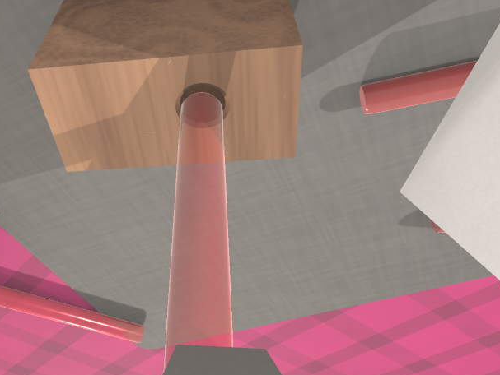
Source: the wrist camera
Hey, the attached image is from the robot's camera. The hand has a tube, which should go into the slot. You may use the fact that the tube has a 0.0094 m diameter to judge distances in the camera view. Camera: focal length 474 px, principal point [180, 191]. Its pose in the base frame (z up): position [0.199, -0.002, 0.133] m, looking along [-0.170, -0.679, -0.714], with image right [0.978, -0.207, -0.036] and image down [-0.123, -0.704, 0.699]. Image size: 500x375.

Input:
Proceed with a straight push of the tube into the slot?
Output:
Yes. It's lined up and straight, so push it straight in.
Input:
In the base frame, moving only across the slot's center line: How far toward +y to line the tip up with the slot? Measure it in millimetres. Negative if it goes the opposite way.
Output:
0.3
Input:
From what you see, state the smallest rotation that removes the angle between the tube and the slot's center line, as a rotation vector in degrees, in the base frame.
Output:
[0, 0, 0]
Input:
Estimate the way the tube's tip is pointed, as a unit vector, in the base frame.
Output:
[0.00, 0.00, -1.00]
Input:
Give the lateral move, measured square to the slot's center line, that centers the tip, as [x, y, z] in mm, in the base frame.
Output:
[0.3, 0.3, 0.0]
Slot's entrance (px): [202, 106]
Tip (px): [201, 108]
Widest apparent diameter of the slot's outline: 46 px
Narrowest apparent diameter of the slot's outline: 38 px
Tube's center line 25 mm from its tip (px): [200, 185]
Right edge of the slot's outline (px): [225, 106]
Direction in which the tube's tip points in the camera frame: [0.04, -0.70, 0.71]
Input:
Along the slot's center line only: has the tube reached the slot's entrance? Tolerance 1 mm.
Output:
Yes
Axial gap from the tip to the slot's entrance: 0.2 mm
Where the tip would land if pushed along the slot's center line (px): [201, 107]
